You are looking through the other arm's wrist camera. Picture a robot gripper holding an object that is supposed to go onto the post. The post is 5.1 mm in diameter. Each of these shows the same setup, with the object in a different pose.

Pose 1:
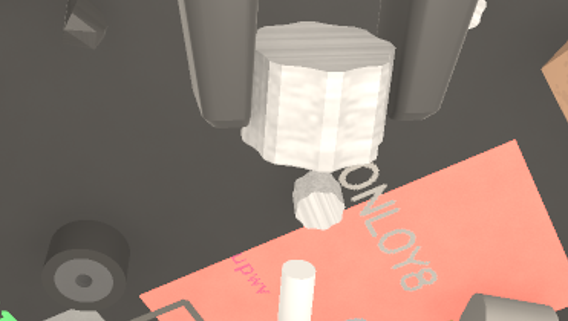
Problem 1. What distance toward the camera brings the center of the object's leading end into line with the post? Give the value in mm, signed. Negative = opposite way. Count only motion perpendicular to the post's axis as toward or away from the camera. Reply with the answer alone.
0.0

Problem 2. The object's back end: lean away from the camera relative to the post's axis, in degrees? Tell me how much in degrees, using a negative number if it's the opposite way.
0

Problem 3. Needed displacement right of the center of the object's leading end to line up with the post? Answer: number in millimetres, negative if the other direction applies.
0.0

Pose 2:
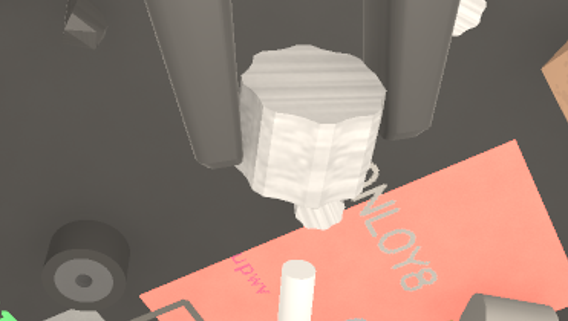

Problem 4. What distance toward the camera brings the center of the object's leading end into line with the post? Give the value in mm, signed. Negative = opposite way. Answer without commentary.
0.9

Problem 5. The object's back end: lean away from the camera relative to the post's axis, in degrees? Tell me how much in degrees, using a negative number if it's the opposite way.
-9

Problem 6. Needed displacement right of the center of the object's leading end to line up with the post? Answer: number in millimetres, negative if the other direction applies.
1.2

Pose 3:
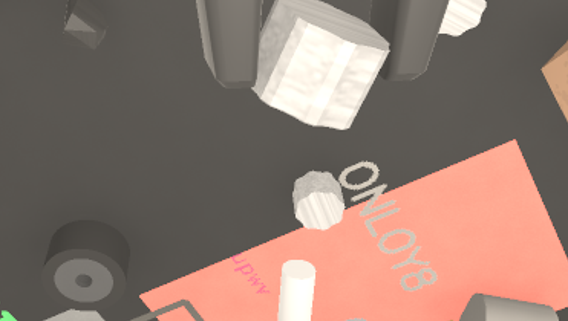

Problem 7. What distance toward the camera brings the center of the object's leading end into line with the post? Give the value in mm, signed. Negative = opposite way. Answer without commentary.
17.8

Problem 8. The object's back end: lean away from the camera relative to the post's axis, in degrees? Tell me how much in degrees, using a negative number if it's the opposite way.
4

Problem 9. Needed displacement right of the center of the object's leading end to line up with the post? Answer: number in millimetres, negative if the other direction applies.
2.7

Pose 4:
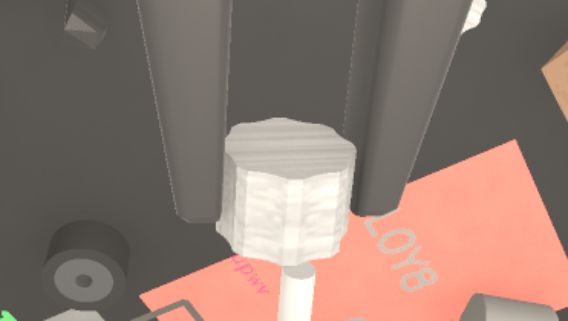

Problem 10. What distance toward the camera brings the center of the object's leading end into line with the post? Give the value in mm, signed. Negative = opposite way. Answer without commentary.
1.3

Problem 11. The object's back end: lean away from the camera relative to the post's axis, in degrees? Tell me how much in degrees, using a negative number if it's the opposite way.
0

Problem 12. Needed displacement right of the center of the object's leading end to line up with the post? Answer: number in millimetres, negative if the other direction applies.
3.3

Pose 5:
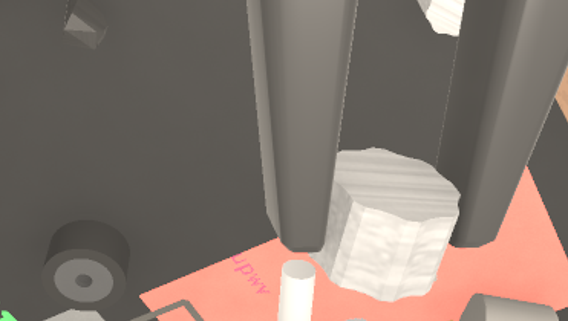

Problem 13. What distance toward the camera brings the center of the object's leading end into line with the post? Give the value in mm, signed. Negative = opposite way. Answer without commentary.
3.2

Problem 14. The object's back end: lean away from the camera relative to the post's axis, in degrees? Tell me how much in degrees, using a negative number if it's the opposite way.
-1

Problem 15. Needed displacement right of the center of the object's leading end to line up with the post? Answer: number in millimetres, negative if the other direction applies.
-10.4

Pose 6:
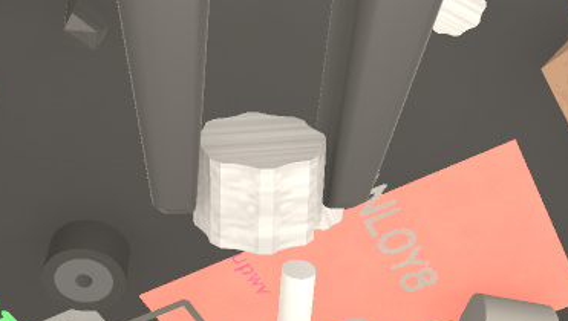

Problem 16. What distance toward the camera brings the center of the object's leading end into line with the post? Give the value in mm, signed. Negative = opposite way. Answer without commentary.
4.1

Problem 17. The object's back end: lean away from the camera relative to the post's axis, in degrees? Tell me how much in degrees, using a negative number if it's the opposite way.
1

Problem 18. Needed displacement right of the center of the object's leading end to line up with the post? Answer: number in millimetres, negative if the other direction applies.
7.0

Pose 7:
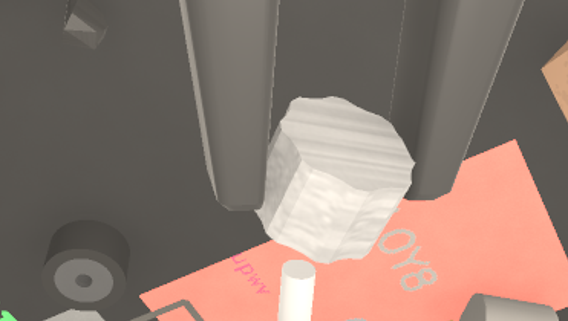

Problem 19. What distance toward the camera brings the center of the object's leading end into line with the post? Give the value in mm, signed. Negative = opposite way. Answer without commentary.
-1.0

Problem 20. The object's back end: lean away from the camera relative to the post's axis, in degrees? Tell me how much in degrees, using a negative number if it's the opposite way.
-10

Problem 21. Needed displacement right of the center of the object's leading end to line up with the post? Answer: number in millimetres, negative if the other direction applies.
-1.0

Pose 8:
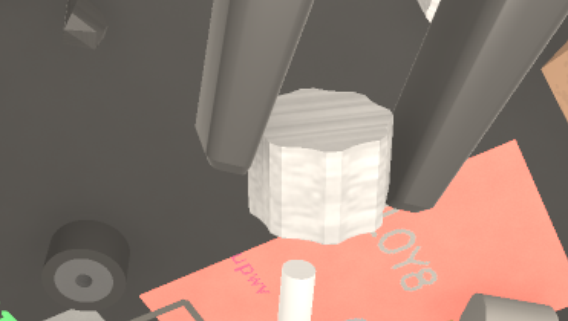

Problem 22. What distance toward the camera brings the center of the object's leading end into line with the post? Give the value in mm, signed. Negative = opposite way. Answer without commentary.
-1.9

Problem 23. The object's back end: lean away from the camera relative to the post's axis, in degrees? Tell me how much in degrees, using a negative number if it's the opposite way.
-2

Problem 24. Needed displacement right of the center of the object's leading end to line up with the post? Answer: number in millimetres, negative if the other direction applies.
-1.8
